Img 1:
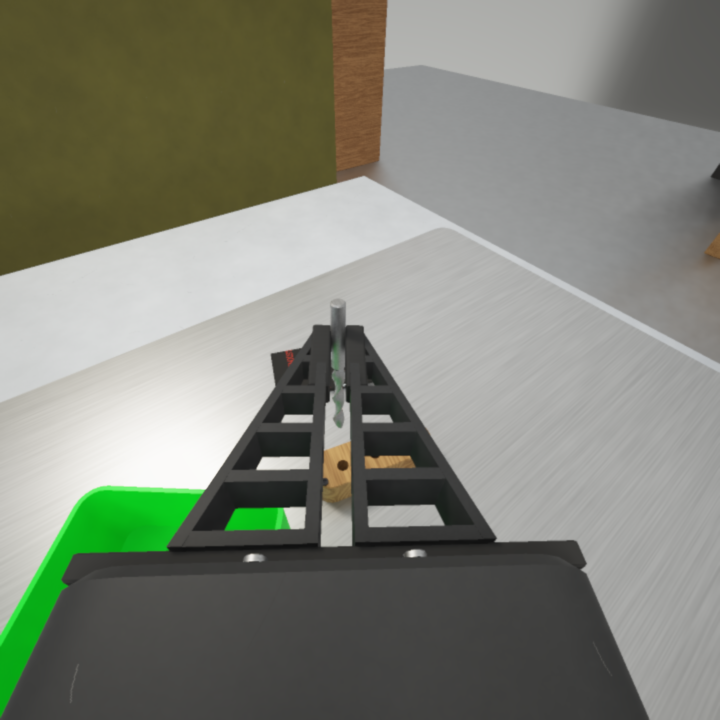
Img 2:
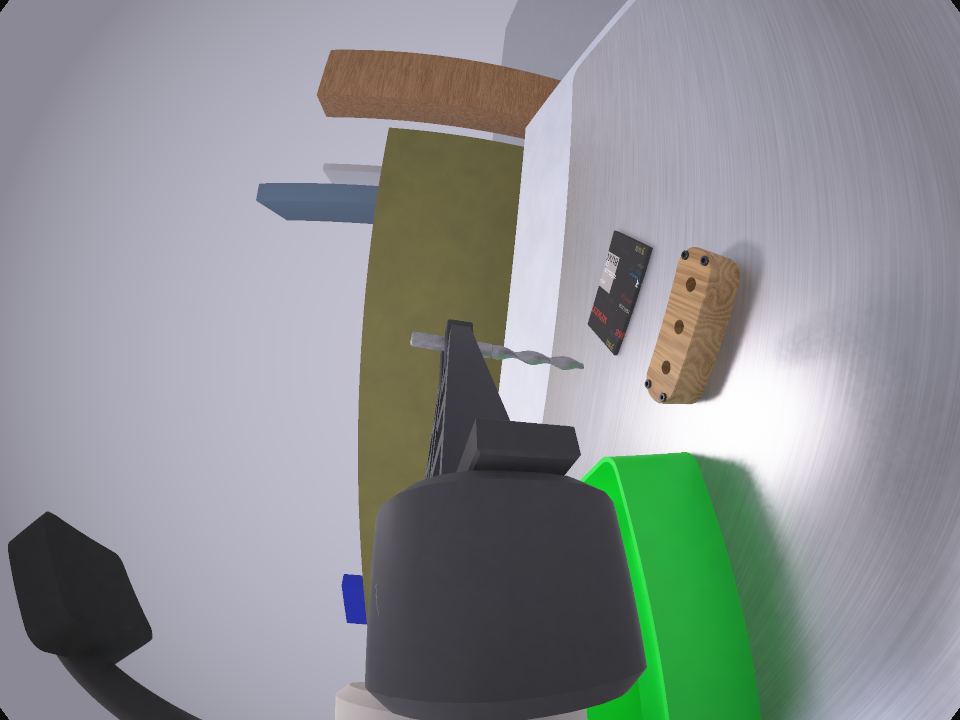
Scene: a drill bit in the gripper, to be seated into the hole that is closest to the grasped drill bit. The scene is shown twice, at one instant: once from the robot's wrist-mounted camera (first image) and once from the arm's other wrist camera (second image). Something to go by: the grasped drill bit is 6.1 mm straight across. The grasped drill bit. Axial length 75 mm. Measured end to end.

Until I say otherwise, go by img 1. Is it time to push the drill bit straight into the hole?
No. Tilt the drill bit's back end 5° closer to the camera, pivoting on its leading end. Move the drill bit 1.5 mm right and 2.3 mm farther from the camera. Then guide it straight in.
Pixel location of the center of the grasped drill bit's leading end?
(338, 424)
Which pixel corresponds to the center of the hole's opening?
(342, 465)
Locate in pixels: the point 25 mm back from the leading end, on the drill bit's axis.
(338, 391)
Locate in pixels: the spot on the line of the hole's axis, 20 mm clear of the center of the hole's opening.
(342, 449)
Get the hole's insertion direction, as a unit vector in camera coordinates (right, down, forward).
[-0.02, 0.69, 0.72]
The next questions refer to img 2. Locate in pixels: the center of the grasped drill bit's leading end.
(581, 366)
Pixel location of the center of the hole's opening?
(666, 367)
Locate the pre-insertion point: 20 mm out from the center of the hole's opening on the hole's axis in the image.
(635, 364)
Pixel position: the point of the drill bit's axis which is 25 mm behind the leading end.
(528, 357)
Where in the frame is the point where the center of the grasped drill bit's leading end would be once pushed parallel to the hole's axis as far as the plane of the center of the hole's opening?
(666, 372)
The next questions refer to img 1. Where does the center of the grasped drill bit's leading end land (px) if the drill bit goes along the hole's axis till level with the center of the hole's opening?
(340, 469)
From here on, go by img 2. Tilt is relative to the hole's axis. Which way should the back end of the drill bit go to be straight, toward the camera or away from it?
Toward the camera, by 3°.
